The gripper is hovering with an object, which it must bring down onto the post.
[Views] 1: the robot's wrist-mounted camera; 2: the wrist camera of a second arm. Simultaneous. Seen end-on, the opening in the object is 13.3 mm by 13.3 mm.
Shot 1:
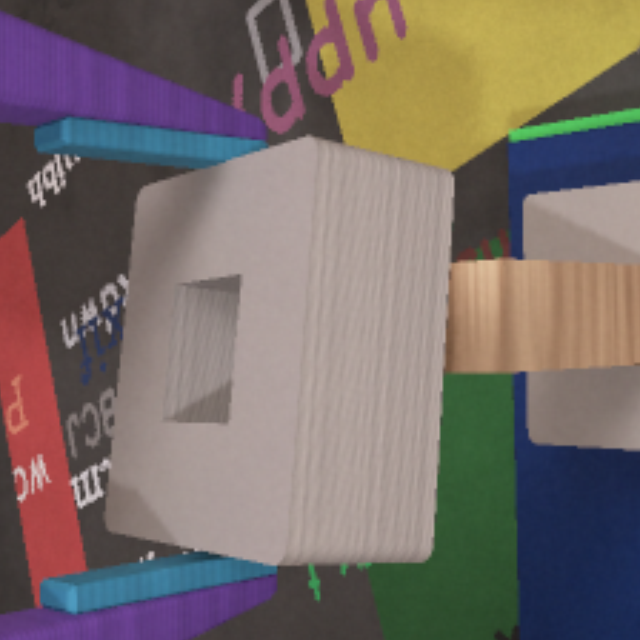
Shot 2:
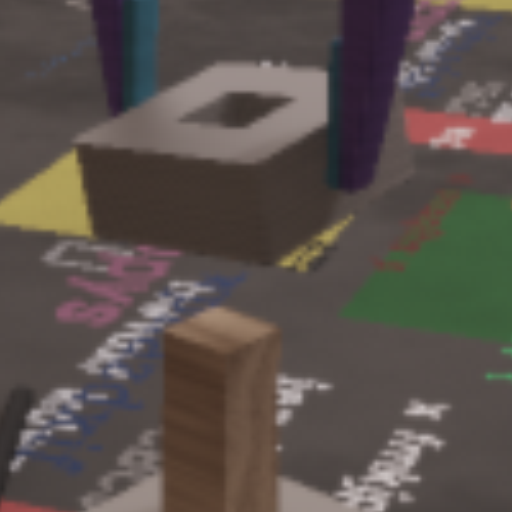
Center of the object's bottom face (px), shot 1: (336, 364)
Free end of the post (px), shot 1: (463, 317)
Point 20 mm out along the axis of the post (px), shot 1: (328, 318)
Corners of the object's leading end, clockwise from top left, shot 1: (262, 212), (457, 166), (434, 564), (235, 530)
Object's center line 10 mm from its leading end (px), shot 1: (248, 355)
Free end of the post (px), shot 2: (221, 328)
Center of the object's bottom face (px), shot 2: (253, 205)
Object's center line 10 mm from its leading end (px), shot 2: (242, 141)
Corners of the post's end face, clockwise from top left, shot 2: (162, 329), (217, 305), (280, 327), (226, 353)
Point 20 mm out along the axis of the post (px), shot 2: (222, 202)
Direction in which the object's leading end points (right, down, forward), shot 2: [0.17, 0.97, 0.18]
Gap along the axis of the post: 20.3 mm
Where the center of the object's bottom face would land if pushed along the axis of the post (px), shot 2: (252, 334)
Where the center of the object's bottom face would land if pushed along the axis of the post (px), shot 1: (474, 358)

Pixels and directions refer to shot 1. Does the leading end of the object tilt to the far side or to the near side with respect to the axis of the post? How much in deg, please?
Near side, 7 degrees

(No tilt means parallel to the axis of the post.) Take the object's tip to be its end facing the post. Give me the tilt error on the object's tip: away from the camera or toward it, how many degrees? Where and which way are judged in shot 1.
Toward the camera, 7°

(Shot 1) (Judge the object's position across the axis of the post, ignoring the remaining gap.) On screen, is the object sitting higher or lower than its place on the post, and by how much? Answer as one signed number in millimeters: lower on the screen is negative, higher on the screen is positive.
-4.7 mm

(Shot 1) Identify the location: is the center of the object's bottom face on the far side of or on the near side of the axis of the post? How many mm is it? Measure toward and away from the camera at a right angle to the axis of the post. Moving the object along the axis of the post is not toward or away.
Near side, 1.6 mm

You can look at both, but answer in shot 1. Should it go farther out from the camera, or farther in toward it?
Farther out from the camera, 1.6 mm.

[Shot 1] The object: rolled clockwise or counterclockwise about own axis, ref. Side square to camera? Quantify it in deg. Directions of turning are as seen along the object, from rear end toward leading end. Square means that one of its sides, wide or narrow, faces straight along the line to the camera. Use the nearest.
Counterclockwise, 4 degrees
